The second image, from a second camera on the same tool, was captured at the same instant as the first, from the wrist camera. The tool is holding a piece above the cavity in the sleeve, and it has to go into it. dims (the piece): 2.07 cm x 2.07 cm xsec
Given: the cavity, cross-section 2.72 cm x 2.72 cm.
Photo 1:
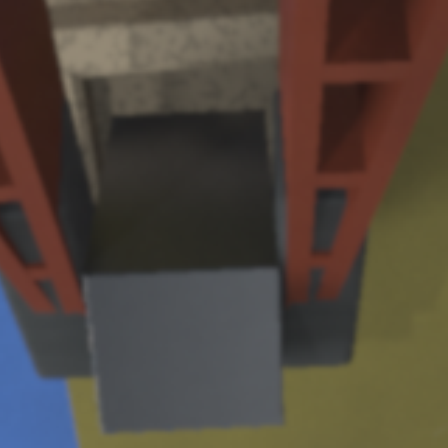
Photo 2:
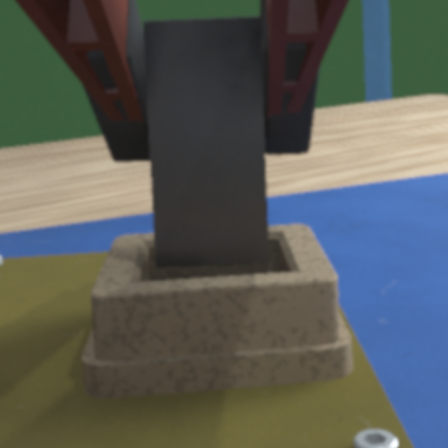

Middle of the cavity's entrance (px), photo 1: (192, 164)
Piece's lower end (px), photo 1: (193, 180)
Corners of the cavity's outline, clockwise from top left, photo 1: (80, 80), (283, 63), (296, 242), (108, 258)
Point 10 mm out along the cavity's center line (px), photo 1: (191, 195)
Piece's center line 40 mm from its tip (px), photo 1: (188, 331)
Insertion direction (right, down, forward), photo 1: [-0.06, -0.48, 0.88]
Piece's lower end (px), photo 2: (214, 250)
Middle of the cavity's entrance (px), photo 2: (214, 254)
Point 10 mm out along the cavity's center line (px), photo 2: (211, 202)
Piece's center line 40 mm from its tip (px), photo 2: (205, 43)
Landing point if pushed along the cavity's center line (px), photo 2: (214, 251)
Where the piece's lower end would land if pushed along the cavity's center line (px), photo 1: (193, 180)

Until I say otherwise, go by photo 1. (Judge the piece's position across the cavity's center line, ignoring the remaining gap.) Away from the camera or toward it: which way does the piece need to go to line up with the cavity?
toward

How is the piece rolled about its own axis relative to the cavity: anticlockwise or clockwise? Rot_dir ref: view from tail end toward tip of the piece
Clockwise

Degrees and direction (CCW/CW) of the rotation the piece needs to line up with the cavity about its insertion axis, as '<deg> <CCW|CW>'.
3 CCW
